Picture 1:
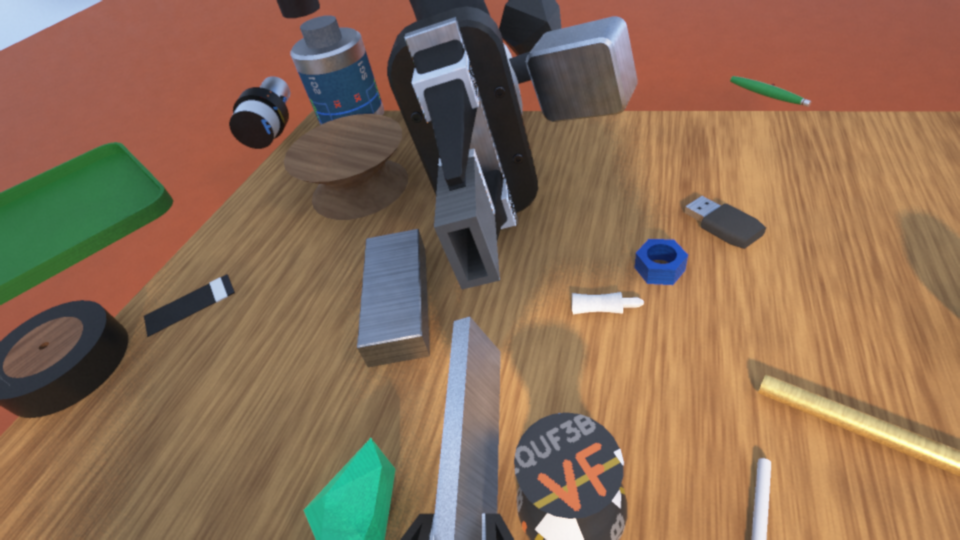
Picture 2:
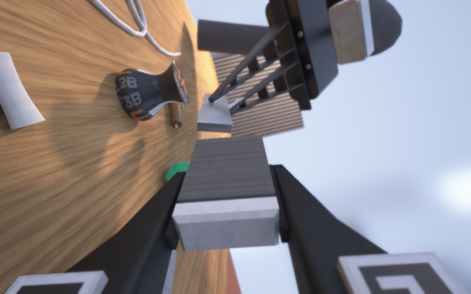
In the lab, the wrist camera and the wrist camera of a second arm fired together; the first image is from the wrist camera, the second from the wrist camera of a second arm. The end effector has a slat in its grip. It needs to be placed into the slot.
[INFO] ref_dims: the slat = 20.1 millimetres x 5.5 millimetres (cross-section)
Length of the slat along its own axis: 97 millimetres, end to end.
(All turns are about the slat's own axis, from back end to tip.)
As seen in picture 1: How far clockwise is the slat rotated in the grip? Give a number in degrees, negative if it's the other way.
-28
